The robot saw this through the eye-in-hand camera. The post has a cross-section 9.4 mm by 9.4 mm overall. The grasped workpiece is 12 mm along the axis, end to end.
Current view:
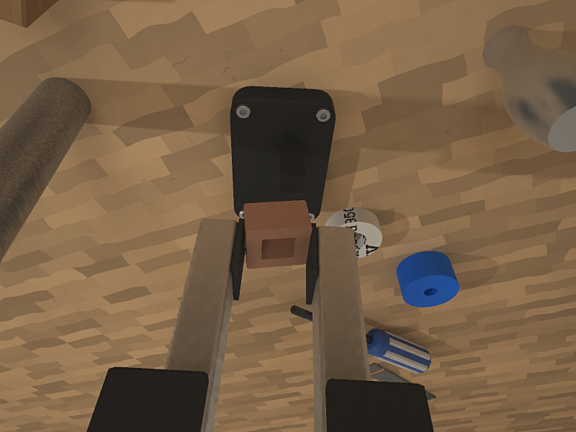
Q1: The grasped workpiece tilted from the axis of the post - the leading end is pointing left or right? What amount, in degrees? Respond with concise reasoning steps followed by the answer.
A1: Leading end at x=273, y=221
10 mm back along its center line: x=277, y=244
If it were straight, that would be at x=273, y=243
The difference has a component of 3.7 px right
At about 3.0 px/mm, that's 3.7 / 3.0 = 1.2 mm
Its rear end leans asin(1.2 / 10) = 7° that way, so its leading end points left
So: left, 7°
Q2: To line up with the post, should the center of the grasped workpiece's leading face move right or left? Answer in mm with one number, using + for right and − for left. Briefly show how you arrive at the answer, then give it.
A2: Leading end at x=273, y=221, post at x=292, y=187
Gap along the axis ≈ 19.3 mm
Pushed straight on, it lands at x=274, y=185
Its miss has a component of 17.8 px left
Scale that way ≈ 2.61 px/mm
Offset = 17.8 / 2.61 = 6.8 mm
So: 6.8
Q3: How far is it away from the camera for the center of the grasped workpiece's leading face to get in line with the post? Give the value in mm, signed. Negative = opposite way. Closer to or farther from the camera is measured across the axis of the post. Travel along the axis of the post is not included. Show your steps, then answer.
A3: Leading end at x=273, y=221, post at x=292, y=187
Gap along the axis ≈ 19.3 mm
Pushed straight on, it lands at x=274, y=185
Its miss has a component of 1.7 px toward the camera
Scale that way ≈ 1.98 px/mm
Offset = 1.7 / 1.98 = 0.9 mm
So: 0.9
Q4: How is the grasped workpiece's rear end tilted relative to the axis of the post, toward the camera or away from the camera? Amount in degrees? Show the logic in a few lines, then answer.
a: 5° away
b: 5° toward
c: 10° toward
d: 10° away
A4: Leading end at x=273, y=221
10 mm back along its center line: x=277, y=244
If it were straight, that would be at x=273, y=243
The difference has a component of 1.5 px away from the camera
At about 1.98 px/mm, that's 1.5 / 1.98 = 0.8 mm
Its rear end leans asin(0.8 / 10) = 5° that way, so its leading end points toward the camera
So: a
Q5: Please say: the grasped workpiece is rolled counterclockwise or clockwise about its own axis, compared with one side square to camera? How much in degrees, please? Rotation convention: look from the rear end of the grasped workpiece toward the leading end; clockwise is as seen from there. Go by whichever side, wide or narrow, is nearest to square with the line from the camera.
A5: clockwise, 8°
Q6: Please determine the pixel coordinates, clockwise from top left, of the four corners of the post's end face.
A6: x=284, y=180, x=301, y=180, x=300, y=193, x=283, y=193
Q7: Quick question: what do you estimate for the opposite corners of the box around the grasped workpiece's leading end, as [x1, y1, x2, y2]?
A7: [243, 199, 306, 241]
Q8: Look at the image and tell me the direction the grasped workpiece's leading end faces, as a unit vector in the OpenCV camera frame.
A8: [-0.14, -0.75, 0.64]
